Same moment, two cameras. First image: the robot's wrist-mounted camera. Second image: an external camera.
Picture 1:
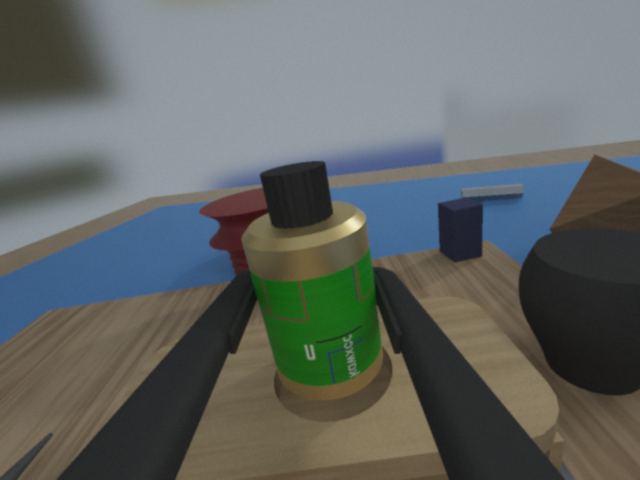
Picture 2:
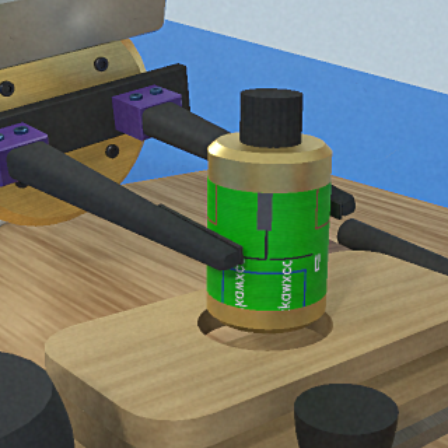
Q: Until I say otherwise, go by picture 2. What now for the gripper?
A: It's lined up and straight, so slide it straight in.
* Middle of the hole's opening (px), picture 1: [332, 369]
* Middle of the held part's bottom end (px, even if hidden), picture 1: [330, 362]
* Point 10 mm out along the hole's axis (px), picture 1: [326, 341]
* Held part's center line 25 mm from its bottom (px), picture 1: [316, 288]
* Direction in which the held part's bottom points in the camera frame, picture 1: [0.17, 0.92, 0.36]
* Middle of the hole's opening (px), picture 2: [265, 321]
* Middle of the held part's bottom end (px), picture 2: [266, 312]
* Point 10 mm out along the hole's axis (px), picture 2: [266, 285]
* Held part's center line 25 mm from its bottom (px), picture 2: [268, 218]
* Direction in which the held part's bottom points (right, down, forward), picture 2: [-0.03, 0.97, 0.23]
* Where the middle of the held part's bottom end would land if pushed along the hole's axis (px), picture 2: [265, 321]
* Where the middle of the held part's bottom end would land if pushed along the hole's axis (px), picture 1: [332, 369]
